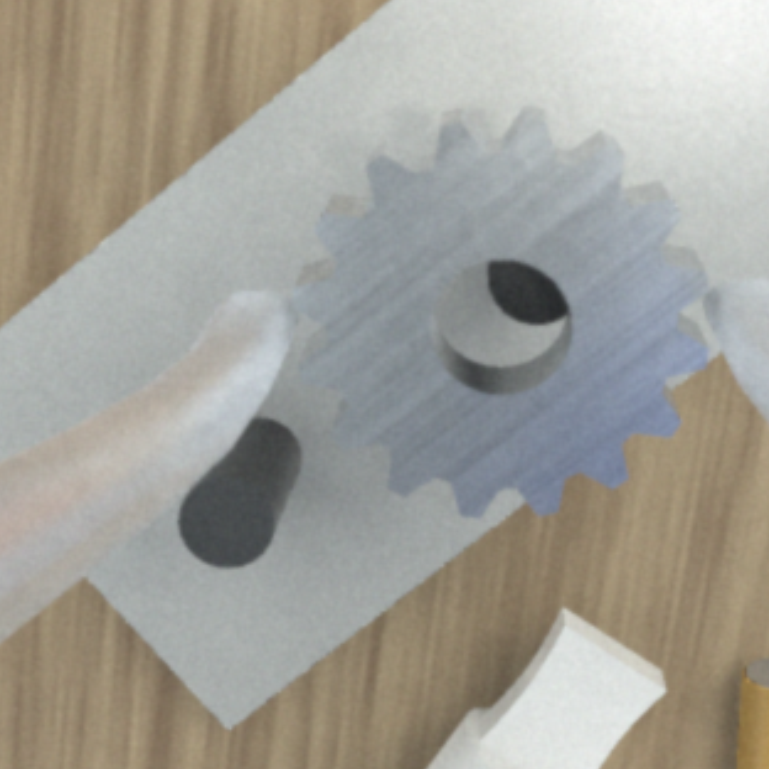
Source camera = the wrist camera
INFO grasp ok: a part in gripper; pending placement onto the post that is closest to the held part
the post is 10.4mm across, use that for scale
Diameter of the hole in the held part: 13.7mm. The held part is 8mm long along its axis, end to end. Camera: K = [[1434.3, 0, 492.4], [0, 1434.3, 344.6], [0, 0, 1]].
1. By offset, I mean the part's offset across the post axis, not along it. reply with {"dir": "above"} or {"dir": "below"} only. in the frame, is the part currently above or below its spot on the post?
{"dir": "below"}
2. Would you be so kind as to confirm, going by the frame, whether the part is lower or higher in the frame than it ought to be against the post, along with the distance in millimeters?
Lower, 2 mm
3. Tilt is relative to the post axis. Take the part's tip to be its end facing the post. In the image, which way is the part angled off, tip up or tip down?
Tip up
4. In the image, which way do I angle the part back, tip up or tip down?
Tip down
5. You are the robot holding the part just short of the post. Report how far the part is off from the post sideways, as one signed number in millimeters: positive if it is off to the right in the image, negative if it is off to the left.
-4 mm
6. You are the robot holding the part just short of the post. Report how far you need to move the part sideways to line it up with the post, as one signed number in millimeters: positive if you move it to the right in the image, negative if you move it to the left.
+4 mm
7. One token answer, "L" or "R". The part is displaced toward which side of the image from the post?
L
